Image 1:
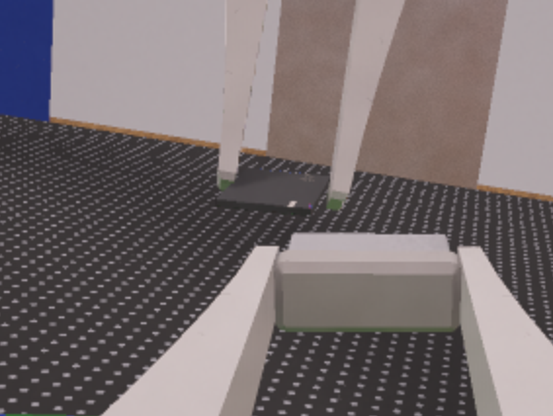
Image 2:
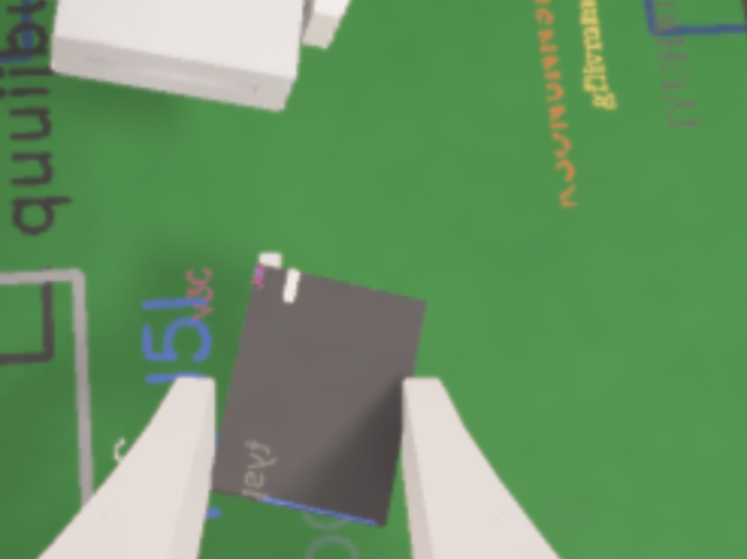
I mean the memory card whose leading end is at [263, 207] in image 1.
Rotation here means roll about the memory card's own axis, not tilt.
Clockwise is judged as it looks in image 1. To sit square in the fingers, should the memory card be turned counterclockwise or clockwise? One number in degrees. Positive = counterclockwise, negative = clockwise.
-8
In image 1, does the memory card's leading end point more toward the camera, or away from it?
Toward
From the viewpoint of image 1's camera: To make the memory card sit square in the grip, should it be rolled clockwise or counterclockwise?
Clockwise
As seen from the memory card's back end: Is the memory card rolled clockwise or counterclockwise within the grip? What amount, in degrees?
Clockwise, 8°
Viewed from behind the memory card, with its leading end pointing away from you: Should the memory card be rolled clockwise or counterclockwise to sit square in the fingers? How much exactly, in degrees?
Counterclockwise, 8°
